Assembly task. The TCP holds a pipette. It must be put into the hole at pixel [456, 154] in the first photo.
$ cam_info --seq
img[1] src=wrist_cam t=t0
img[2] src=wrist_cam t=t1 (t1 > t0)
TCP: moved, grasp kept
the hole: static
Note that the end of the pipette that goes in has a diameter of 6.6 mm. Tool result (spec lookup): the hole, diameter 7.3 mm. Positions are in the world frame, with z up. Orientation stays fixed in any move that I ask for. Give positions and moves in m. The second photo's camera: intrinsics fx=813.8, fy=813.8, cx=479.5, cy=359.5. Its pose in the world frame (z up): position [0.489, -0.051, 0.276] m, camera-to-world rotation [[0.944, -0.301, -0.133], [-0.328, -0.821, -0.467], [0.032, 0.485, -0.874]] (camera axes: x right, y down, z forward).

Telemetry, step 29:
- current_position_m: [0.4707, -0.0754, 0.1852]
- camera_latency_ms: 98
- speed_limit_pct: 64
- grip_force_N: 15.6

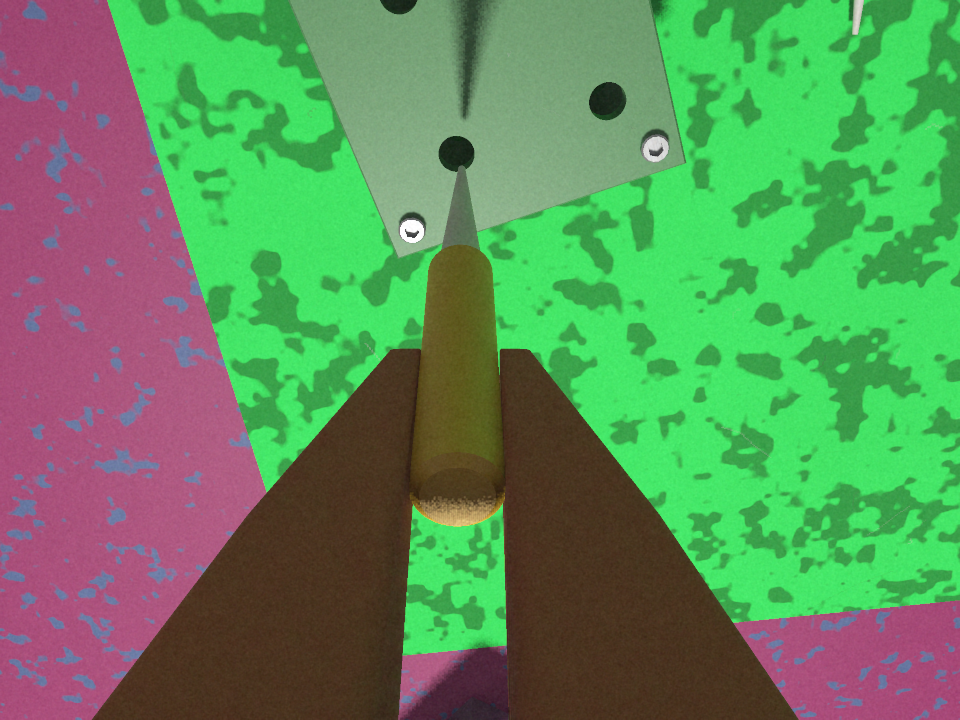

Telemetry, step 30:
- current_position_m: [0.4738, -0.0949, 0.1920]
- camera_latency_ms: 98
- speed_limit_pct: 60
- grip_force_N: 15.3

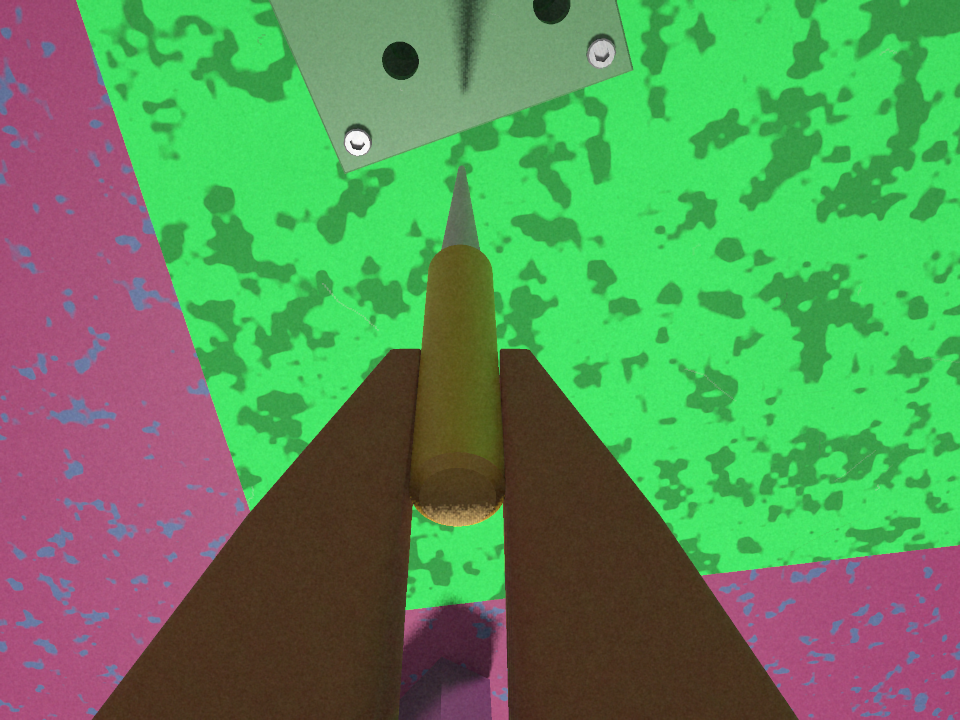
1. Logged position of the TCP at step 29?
[0.4707, -0.0754, 0.1852]
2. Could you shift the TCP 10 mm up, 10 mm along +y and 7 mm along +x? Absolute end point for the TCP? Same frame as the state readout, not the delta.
[0.4808, -0.0849, 0.2020]
